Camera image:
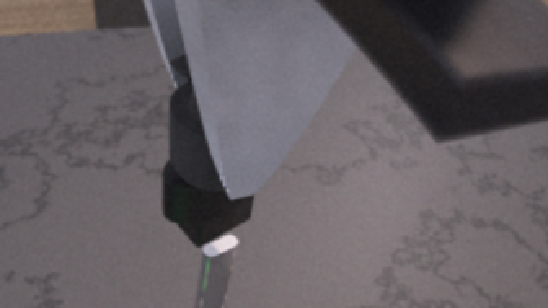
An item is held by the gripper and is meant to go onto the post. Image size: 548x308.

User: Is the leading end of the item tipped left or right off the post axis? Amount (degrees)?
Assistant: Right, 2 deg
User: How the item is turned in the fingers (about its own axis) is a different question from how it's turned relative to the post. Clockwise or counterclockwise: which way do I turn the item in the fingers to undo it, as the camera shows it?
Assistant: clockwise
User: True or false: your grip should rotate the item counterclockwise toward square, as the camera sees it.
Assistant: False
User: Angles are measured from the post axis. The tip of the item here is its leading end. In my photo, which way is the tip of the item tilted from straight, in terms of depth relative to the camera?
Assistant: Away from the camera
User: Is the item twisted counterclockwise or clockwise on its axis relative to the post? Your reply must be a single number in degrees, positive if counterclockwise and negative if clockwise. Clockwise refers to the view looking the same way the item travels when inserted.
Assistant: 1
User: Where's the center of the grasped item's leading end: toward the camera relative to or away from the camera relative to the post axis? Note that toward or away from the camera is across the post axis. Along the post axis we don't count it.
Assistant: Toward
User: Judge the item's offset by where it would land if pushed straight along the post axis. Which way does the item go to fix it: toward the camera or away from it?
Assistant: Away from the camera, 2.8 mm.
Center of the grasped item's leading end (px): (212, 219)
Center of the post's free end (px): (220, 245)
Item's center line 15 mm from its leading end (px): (216, 179)
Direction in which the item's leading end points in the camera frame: [0.01, 0.57, 0.82]
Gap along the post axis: 12.6 mm
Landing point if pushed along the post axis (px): (207, 251)
